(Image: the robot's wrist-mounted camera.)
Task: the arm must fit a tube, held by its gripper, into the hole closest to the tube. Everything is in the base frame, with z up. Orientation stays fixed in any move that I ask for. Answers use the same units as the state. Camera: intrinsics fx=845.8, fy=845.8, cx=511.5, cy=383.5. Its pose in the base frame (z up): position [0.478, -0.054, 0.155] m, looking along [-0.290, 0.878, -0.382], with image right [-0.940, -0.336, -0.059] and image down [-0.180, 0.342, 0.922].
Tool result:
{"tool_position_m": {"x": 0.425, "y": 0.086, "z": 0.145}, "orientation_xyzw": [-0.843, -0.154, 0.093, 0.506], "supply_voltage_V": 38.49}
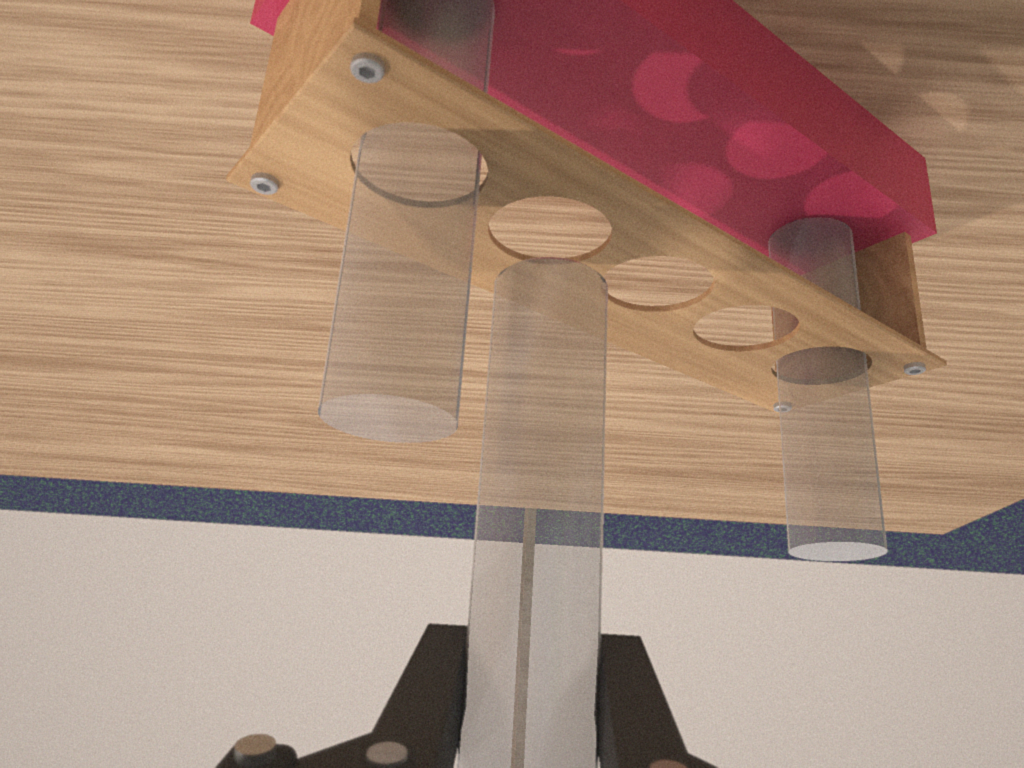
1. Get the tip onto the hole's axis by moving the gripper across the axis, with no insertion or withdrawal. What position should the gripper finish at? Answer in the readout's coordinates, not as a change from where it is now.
{"x": 0.426, "y": 0.086, "z": 0.145}
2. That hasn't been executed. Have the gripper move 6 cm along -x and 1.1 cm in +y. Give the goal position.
{"x": 0.365, "y": 0.097, "z": 0.145}
